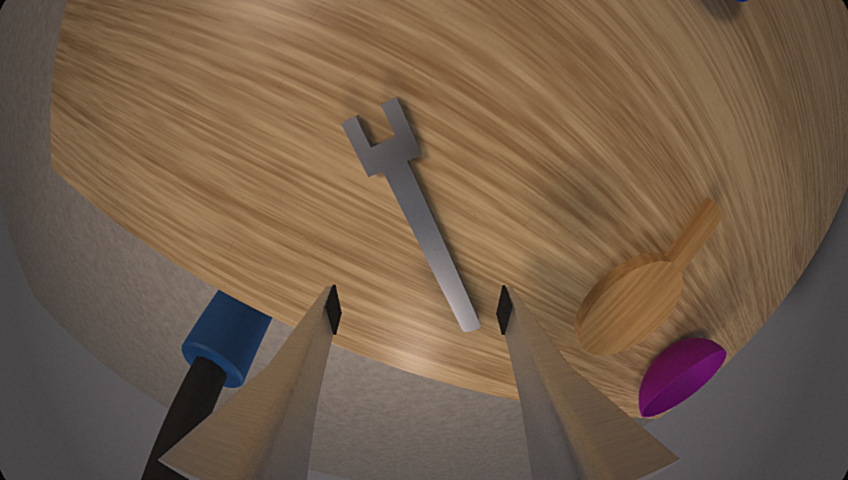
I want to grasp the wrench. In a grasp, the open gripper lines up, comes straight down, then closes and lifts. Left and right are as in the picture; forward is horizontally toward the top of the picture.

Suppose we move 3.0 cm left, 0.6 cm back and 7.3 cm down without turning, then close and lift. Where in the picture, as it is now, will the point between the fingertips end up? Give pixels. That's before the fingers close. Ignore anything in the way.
[373, 230]

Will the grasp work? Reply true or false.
false

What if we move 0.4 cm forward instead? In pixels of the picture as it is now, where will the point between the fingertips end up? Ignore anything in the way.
[418, 294]
